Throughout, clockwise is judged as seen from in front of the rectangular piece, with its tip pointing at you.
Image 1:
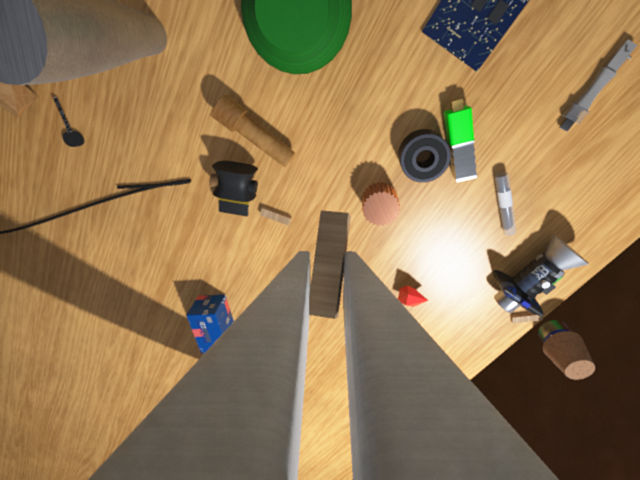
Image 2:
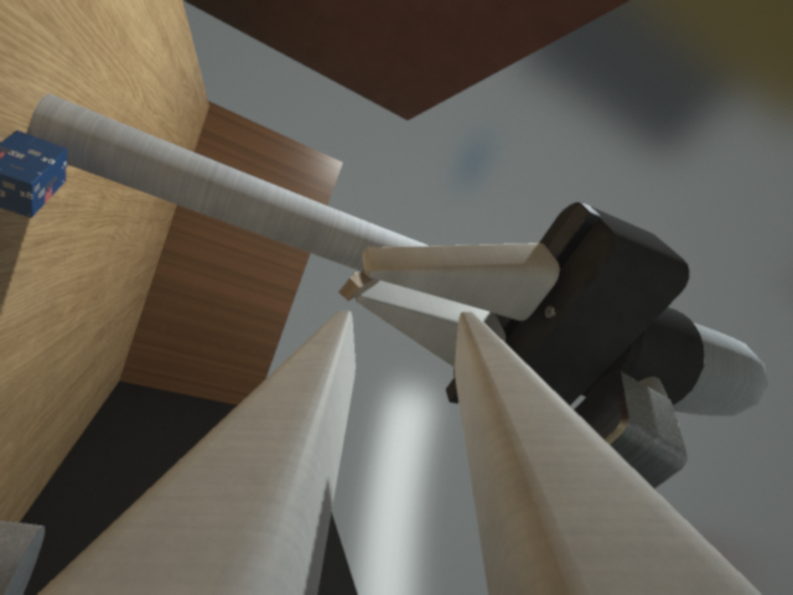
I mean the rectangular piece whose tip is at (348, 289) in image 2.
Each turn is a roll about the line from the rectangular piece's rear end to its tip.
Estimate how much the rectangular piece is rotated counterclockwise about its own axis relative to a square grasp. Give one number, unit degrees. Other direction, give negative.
-11
